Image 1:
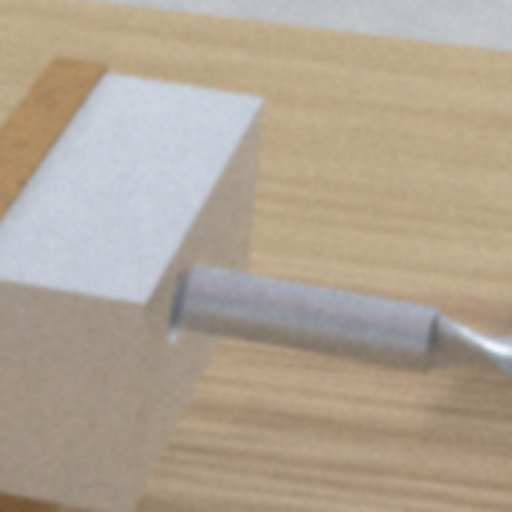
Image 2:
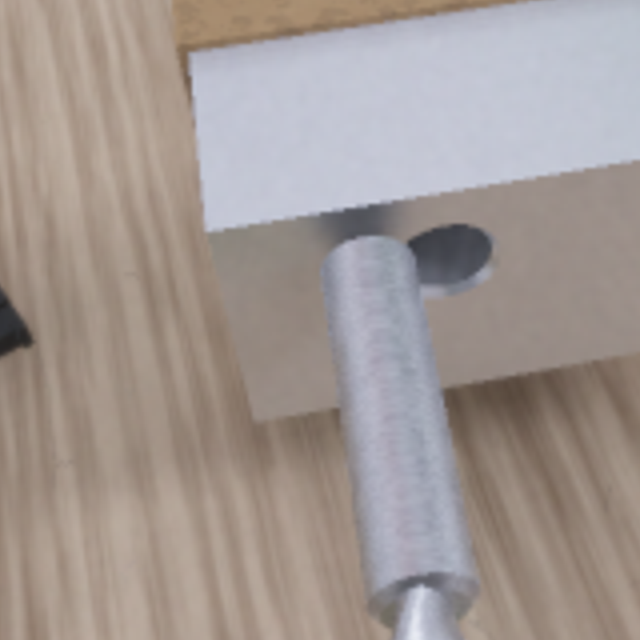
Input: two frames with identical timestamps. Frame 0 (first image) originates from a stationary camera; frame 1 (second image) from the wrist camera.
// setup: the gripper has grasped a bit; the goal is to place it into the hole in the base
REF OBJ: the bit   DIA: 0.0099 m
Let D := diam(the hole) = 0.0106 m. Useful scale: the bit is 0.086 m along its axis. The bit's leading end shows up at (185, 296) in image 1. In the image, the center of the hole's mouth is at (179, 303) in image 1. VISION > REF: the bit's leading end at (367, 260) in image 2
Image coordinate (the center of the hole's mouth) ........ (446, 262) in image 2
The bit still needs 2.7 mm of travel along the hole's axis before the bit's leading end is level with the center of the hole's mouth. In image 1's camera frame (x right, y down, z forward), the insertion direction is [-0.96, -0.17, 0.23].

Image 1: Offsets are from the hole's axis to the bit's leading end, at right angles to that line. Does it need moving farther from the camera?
Yes.

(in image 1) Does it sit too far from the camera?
No.

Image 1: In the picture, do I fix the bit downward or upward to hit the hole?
Fix it downward in the picture.

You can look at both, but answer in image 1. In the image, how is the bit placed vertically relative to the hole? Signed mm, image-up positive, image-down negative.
+1.2 mm

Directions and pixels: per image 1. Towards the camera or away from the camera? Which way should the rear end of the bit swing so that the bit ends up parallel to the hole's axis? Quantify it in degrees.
away, 1.2°

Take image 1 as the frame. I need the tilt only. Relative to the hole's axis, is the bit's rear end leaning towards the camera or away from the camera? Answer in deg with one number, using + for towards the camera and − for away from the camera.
1.2
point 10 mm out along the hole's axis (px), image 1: (242, 314)
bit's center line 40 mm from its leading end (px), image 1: (446, 343)
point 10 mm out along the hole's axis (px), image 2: (464, 335)
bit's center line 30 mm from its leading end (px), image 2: (410, 518)
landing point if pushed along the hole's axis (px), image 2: (363, 241)
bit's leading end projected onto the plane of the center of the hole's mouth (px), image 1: (168, 293)
